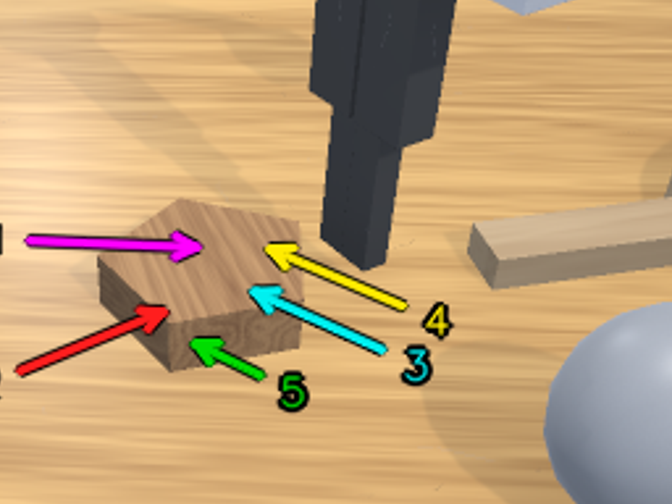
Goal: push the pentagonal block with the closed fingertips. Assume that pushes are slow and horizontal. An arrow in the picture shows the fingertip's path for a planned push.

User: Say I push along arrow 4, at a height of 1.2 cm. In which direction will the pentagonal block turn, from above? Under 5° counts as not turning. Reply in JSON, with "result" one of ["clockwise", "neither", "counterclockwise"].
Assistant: {"result": "counterclockwise"}
